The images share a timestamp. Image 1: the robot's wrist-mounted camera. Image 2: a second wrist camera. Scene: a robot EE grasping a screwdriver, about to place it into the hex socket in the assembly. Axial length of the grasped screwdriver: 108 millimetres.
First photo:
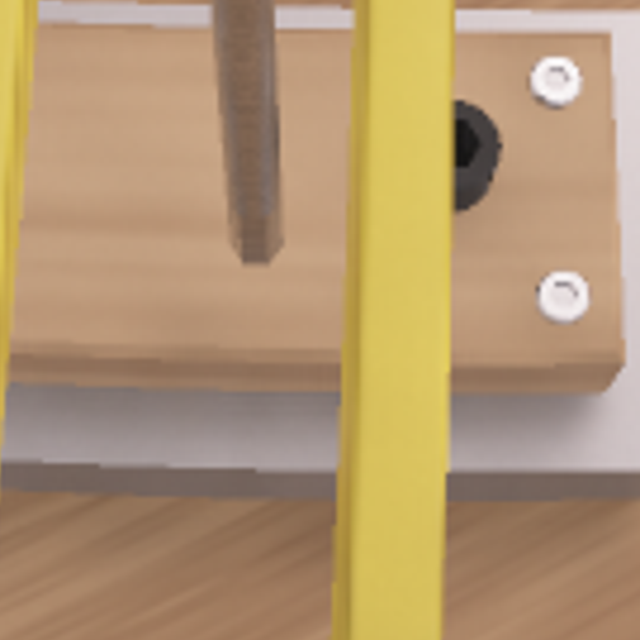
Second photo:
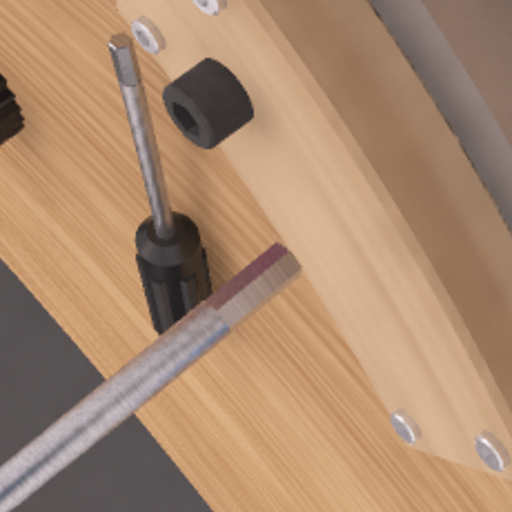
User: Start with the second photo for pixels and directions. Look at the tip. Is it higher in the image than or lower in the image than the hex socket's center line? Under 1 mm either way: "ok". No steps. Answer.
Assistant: Lower
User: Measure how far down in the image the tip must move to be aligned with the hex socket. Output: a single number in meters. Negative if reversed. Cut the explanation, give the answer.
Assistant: -0.018
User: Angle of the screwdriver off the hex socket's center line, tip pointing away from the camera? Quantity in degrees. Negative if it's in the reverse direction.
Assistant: -7
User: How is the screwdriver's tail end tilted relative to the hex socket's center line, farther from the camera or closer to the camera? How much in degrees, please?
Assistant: 7° farther
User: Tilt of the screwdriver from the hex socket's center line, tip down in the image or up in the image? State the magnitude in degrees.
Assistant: 2° up
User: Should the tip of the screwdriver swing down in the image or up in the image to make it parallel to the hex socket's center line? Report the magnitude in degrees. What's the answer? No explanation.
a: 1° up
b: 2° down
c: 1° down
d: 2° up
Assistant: b
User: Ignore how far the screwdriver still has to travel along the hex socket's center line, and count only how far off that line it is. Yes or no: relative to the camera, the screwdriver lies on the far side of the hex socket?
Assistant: No
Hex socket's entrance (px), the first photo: x=453, y=143
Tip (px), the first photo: x=256, y=245
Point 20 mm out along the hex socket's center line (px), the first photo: x=478, y=54
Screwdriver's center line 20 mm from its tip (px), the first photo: x=250, y=136
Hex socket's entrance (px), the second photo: x=186, y=119
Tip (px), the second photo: x=290, y=257
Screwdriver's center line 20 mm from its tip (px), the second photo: x=142, y=378
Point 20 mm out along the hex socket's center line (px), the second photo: x=44, y=224
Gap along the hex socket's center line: 0.003 m
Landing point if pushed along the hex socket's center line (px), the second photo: x=311, y=241
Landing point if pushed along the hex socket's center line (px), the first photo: x=256, y=256
